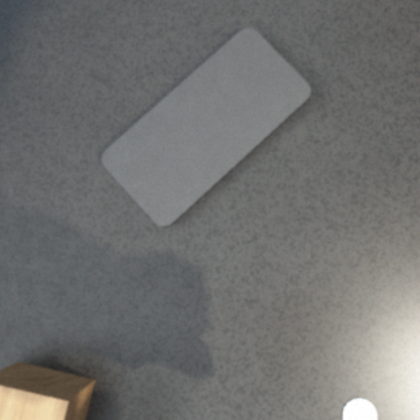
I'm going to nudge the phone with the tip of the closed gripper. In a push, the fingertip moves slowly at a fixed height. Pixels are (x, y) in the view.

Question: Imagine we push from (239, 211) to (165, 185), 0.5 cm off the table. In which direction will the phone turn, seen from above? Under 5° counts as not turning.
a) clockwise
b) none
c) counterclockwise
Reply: a
